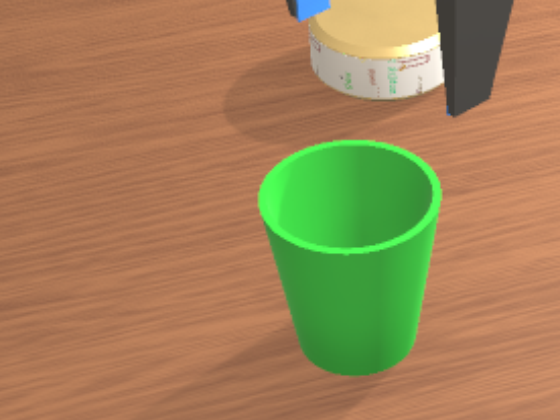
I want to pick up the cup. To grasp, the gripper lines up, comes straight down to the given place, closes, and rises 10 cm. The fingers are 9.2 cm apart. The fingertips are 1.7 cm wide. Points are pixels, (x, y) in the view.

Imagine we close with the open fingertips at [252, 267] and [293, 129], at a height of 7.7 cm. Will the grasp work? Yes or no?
No
